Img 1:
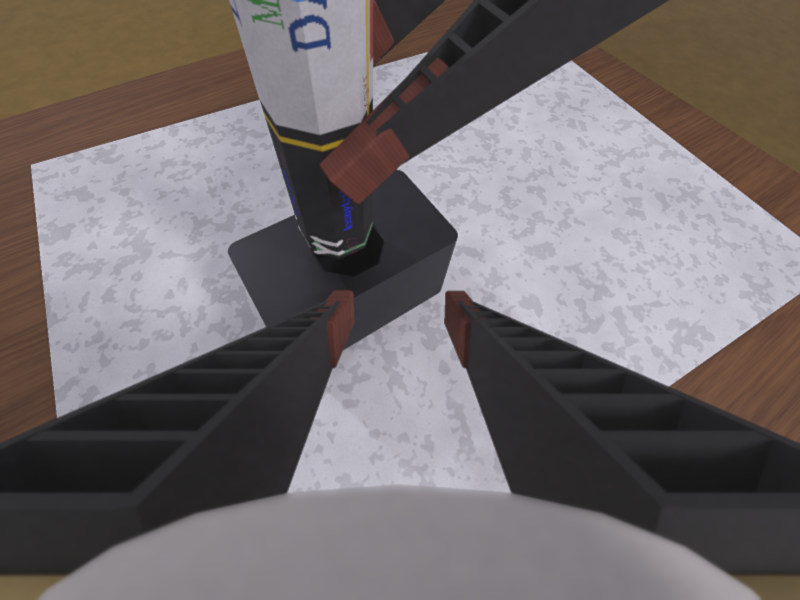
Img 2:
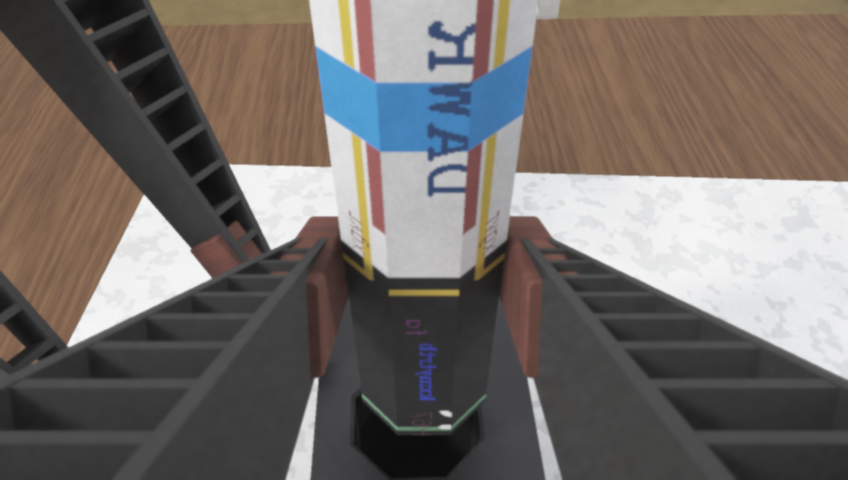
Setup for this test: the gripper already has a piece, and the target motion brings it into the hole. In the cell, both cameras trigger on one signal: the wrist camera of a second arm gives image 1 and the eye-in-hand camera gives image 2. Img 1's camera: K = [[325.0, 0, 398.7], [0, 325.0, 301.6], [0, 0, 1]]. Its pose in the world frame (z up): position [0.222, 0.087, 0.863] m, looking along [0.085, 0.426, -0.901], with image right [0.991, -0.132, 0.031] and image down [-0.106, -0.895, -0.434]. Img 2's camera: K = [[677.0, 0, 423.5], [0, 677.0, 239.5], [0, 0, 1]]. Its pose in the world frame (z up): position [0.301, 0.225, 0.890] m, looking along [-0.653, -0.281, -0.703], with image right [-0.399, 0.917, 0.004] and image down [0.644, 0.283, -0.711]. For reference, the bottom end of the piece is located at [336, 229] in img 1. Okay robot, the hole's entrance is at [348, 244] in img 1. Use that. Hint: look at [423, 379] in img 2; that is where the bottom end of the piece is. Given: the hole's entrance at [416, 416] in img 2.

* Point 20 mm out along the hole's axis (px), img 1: [343, 218]
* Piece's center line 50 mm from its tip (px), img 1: [322, 130]
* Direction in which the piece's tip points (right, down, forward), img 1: [-0.07, 0.45, 0.89]
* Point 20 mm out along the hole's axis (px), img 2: [416, 374]
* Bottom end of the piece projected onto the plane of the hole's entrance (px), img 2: [423, 404]
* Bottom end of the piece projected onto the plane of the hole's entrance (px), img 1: [340, 244]
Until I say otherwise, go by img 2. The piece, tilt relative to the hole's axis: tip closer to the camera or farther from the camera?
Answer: Farther
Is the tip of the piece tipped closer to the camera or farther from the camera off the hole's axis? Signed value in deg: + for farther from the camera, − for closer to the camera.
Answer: 3
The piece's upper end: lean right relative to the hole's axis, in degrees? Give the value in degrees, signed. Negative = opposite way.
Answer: 0
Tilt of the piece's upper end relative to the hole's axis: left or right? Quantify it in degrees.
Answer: 0°
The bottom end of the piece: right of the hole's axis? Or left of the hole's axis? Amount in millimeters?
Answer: Right, 2.0 mm
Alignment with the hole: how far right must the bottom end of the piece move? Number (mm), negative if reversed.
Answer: -2.0
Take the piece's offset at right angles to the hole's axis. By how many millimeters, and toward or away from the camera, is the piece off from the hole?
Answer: 3.6 mm away from the camera.
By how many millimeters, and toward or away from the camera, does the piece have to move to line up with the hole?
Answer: 3.6 mm toward the camera.
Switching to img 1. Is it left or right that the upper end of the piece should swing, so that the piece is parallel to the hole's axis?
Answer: Left
